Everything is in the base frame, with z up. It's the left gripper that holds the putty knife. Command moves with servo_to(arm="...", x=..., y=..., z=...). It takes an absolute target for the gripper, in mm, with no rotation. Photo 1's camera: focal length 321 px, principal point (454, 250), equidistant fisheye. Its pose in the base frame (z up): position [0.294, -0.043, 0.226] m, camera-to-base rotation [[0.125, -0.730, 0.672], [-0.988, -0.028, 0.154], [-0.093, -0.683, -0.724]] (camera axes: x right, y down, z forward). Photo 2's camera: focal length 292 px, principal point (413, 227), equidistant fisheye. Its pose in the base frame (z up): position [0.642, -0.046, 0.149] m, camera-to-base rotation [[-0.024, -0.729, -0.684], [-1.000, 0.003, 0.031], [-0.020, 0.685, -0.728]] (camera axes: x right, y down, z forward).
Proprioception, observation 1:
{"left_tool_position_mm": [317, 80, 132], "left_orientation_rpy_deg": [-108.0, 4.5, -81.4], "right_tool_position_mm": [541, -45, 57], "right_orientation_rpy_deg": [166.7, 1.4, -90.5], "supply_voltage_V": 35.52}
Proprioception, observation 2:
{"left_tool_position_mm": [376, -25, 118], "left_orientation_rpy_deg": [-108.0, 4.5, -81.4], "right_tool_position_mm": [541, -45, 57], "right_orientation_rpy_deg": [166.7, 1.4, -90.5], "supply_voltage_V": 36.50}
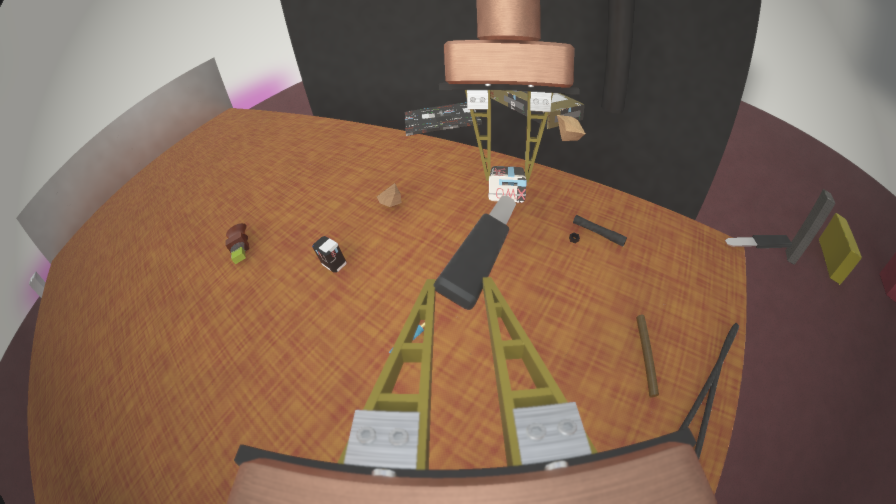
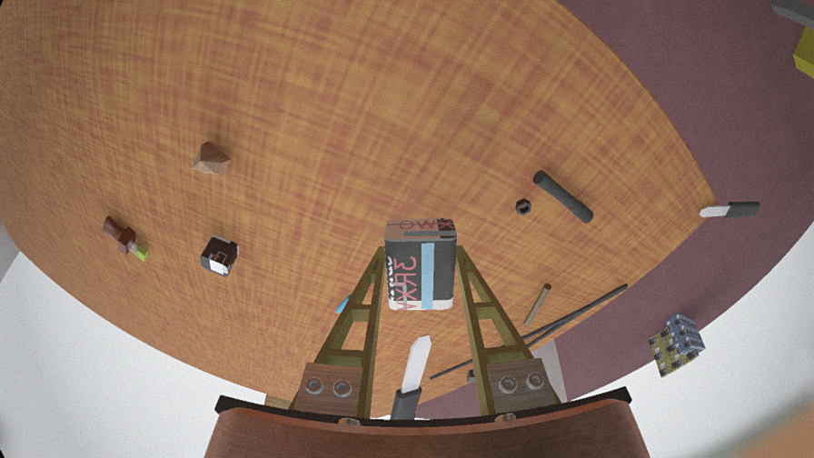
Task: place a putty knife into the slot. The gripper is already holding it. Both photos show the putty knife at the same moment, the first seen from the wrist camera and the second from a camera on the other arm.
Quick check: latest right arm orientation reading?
[166.7, 1.4, -90.5]
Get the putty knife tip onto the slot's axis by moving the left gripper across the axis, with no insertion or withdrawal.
servo_to(arm="left", x=377, y=-25, z=121)
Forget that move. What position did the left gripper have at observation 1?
[317, 80, 132]
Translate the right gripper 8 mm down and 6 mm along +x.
servo_to(arm="right", x=547, y=-45, z=49)
